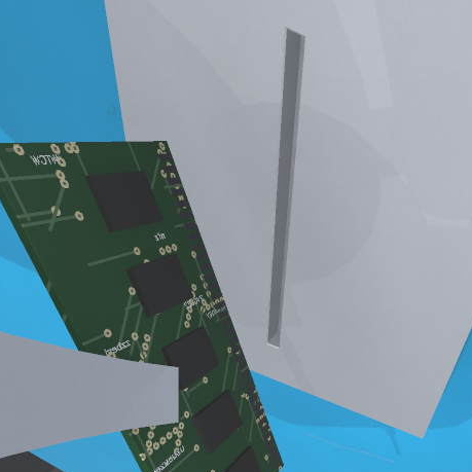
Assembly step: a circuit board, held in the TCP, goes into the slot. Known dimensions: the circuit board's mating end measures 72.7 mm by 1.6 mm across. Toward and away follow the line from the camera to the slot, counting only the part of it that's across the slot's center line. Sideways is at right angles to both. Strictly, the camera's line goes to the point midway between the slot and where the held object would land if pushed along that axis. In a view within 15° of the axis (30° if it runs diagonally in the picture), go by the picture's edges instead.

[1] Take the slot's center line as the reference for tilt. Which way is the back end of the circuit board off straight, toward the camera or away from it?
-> Toward the camera, by 12.9°.
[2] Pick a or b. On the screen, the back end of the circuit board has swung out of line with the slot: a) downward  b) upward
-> b
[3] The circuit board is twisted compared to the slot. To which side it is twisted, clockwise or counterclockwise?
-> Counterclockwise
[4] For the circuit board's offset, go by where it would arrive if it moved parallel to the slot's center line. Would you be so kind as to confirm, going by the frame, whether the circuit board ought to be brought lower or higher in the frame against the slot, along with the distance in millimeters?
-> Higher, 8 mm
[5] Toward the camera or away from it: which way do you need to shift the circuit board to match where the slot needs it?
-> Toward
